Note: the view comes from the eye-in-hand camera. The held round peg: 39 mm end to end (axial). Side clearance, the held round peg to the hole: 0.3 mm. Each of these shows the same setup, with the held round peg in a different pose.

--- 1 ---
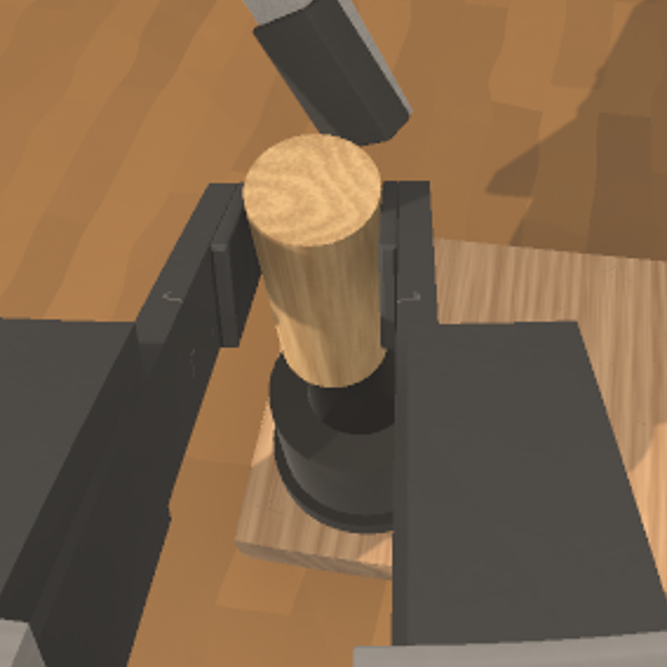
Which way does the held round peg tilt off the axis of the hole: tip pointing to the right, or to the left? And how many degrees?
0°
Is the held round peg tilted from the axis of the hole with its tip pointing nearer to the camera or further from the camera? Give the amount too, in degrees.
3° further
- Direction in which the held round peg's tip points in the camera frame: [-0.01, 0.62, 0.78]

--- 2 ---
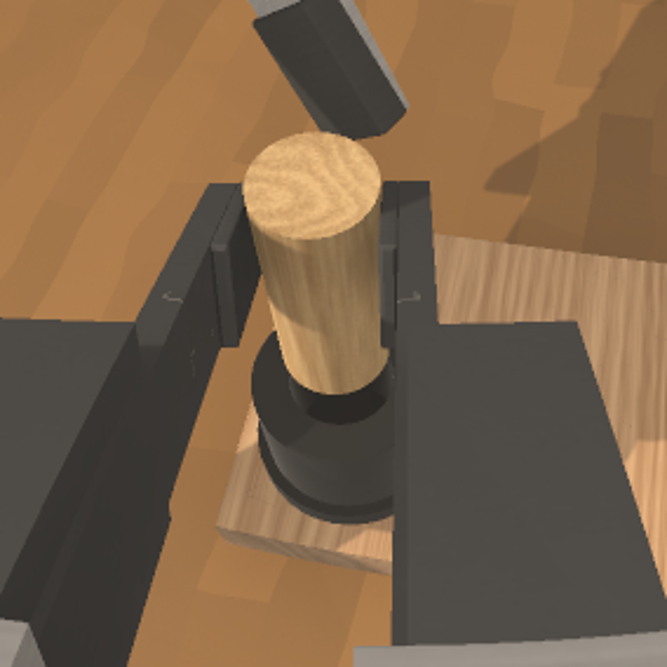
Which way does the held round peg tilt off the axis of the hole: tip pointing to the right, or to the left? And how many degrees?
0°
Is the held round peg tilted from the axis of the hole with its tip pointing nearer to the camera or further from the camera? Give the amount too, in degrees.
0°
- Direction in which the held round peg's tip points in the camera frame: [0.00, 0.66, 0.75]

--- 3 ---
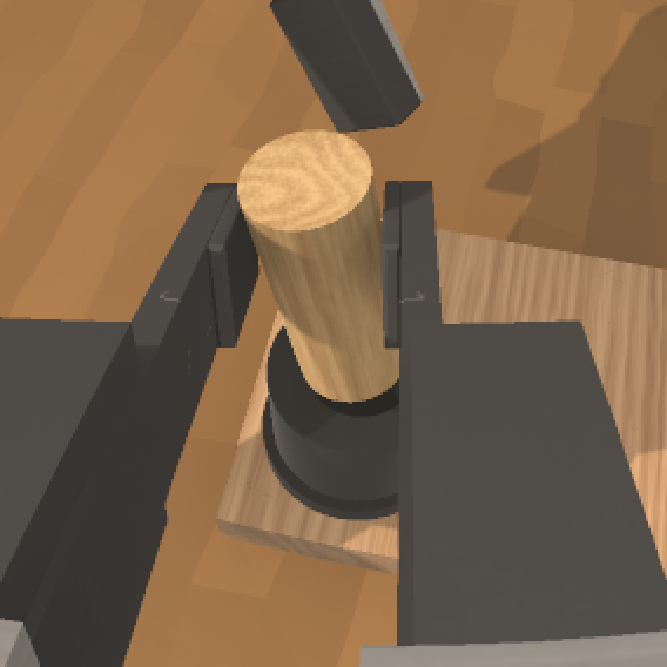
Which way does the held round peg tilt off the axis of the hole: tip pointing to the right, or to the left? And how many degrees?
10° right
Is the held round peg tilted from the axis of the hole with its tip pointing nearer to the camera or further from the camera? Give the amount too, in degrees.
3° nearer
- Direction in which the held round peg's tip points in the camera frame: [0.09, 0.70, 0.71]

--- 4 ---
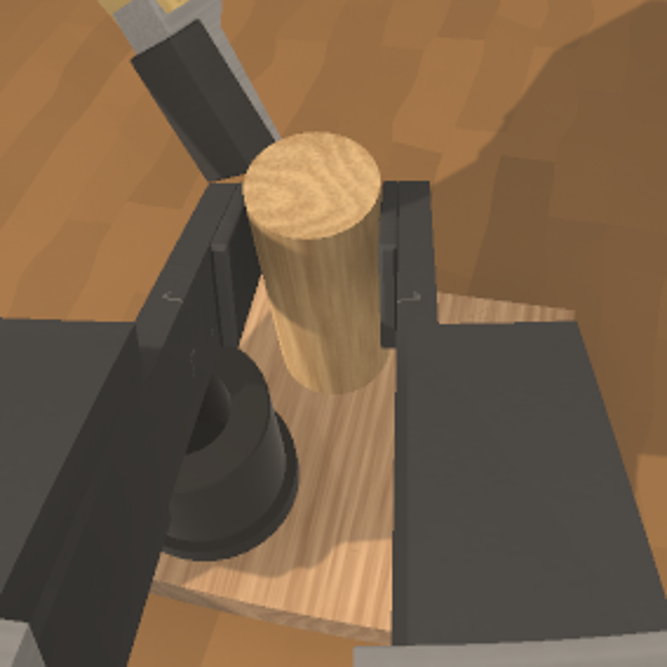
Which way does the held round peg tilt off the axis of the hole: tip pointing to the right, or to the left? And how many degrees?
1° right
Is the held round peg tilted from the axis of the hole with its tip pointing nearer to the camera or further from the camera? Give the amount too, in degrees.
4° further
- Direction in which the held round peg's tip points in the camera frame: [0.00, 0.66, 0.75]

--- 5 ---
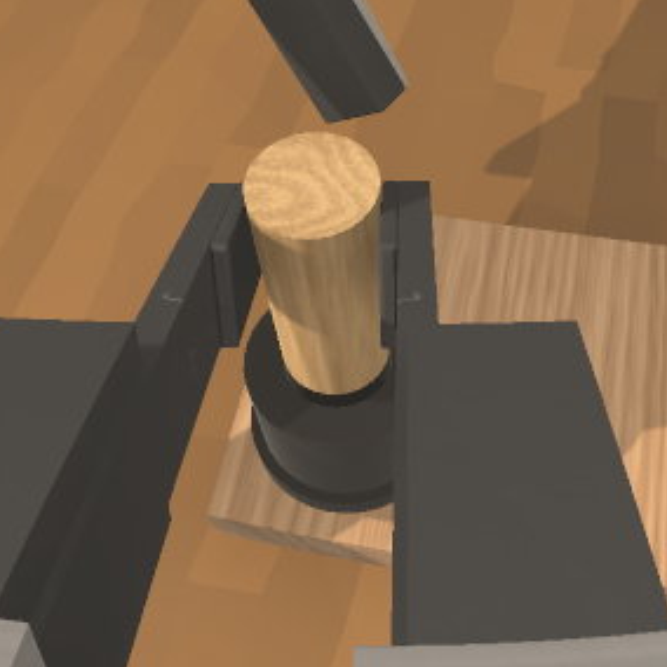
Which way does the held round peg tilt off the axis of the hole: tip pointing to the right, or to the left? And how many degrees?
0°
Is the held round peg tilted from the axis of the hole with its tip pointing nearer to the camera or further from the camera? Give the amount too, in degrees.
0°
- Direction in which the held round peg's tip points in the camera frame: [0.00, 0.66, 0.75]

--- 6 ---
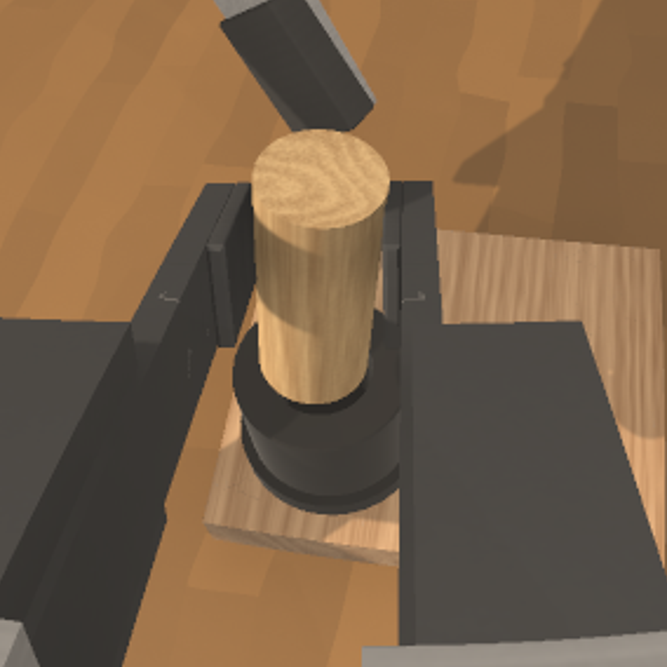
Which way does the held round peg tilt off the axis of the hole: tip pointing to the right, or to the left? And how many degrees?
7° left
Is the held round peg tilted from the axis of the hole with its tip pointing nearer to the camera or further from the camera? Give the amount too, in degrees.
3° nearer
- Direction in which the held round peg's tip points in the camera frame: [-0.11, 0.71, 0.69]

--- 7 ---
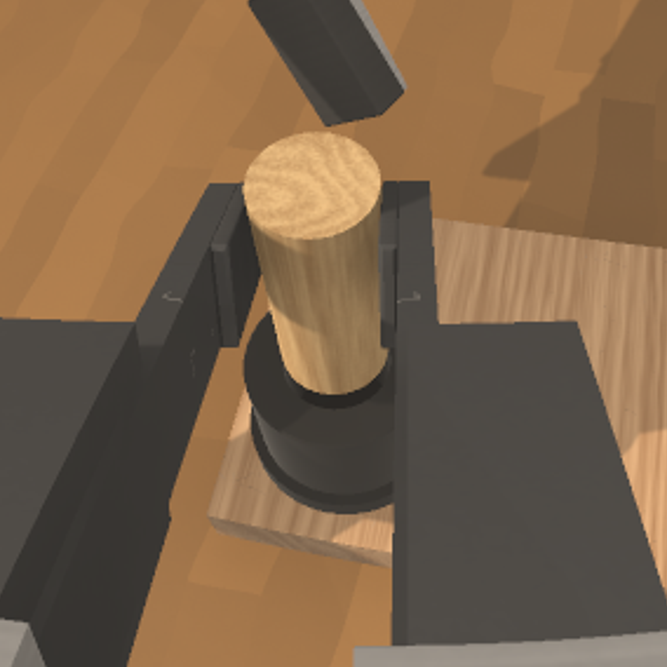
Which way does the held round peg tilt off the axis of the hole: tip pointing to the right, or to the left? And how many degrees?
0°
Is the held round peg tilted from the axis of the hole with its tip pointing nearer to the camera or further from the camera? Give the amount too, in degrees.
0°
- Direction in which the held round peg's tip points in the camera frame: [-0.01, 0.66, 0.75]

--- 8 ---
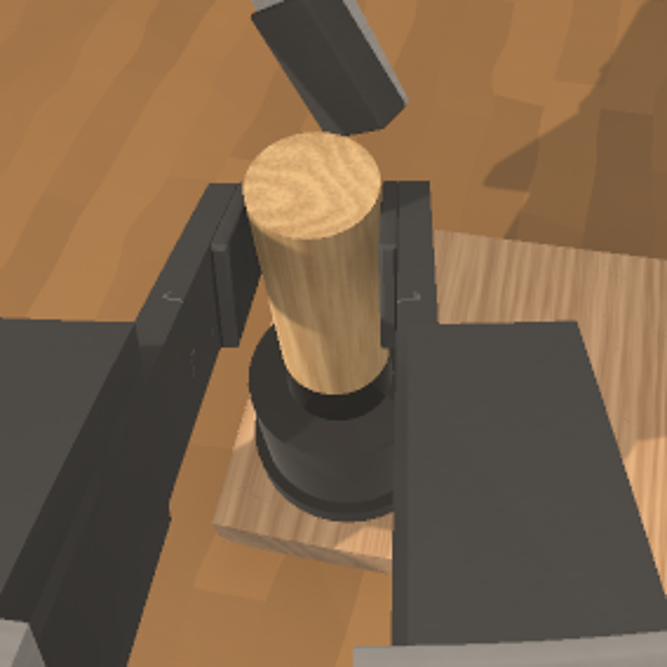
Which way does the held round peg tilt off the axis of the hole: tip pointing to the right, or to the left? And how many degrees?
0°
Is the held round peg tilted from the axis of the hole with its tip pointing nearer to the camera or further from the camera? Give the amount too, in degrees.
0°
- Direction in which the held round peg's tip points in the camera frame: [0.00, 0.66, 0.75]
